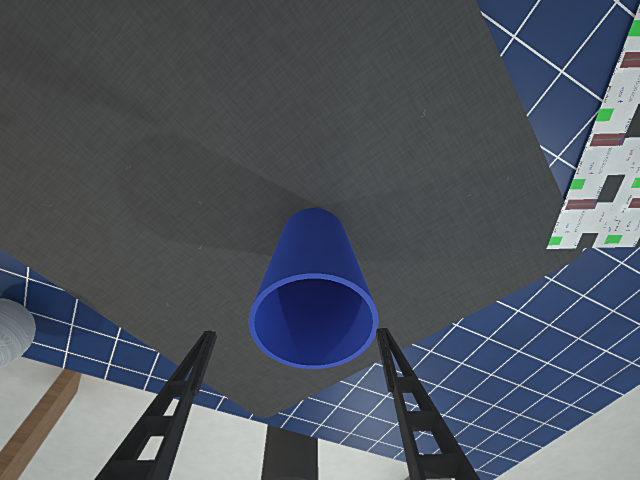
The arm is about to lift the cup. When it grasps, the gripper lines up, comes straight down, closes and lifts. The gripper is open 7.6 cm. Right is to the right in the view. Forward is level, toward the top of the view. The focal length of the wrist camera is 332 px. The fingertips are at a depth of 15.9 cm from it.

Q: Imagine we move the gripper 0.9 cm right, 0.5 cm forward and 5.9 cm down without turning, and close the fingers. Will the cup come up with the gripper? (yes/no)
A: no

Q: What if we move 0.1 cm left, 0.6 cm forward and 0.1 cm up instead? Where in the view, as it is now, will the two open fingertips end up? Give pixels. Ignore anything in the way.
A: (211, 324) and (374, 322)

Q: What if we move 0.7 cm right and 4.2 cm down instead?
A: (245, 280) and (375, 278)

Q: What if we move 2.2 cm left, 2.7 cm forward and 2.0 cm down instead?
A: (173, 264) and (329, 262)

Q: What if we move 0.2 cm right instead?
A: (219, 333) and (379, 331)
